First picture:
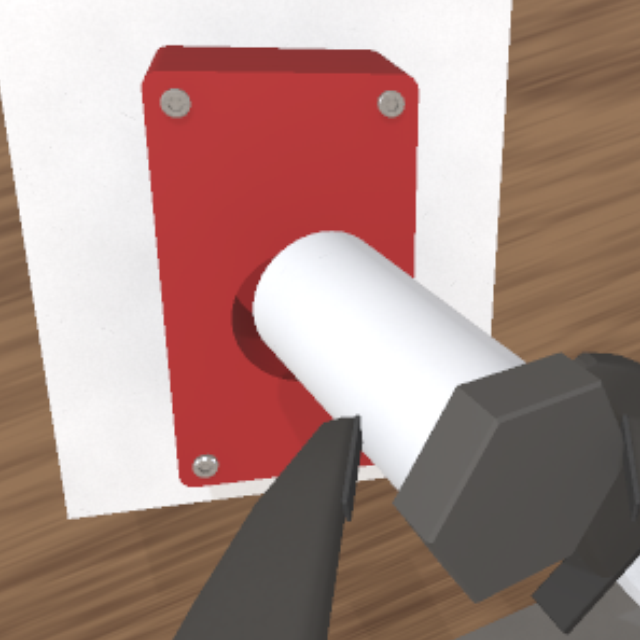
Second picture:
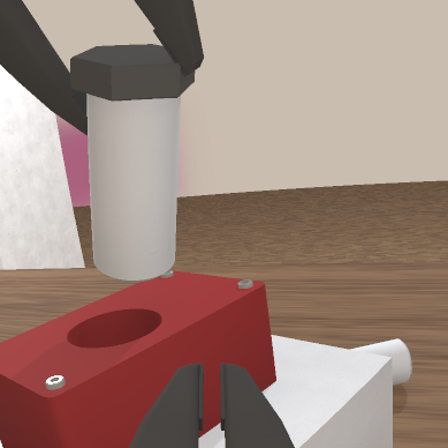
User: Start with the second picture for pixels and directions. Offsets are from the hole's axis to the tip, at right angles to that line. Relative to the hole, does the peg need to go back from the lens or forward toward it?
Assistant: Forward toward the lens, 7.1 mm.
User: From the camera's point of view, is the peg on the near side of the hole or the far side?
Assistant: The far side.
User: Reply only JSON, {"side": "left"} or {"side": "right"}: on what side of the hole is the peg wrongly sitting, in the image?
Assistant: {"side": "right"}
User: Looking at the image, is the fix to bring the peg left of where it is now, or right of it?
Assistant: The fix is to bring it left.
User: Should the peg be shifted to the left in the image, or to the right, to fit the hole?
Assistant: It should be shifted to the left.
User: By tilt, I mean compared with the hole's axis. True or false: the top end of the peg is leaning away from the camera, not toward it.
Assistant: False
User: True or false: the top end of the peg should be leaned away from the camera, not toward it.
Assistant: True
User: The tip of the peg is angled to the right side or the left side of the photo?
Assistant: It is angled to the left side.
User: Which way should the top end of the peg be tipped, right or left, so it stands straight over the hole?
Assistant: It should be tipped left.
